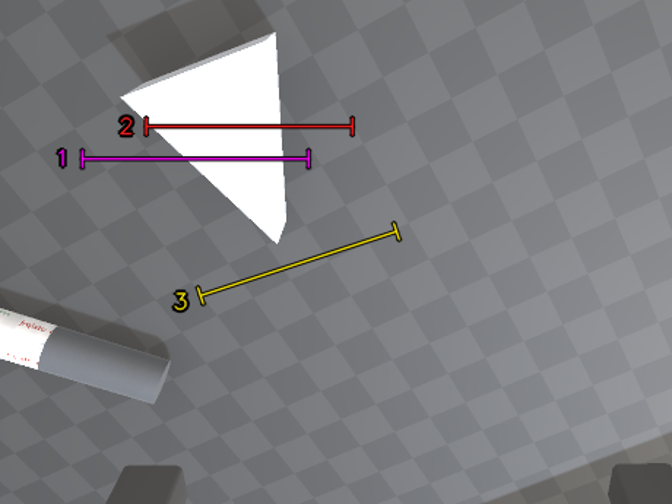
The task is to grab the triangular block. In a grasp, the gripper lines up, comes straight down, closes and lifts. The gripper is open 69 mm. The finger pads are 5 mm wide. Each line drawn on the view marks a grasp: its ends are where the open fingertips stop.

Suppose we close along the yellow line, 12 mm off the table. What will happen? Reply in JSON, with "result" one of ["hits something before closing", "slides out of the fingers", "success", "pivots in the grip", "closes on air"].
{"result": "closes on air"}
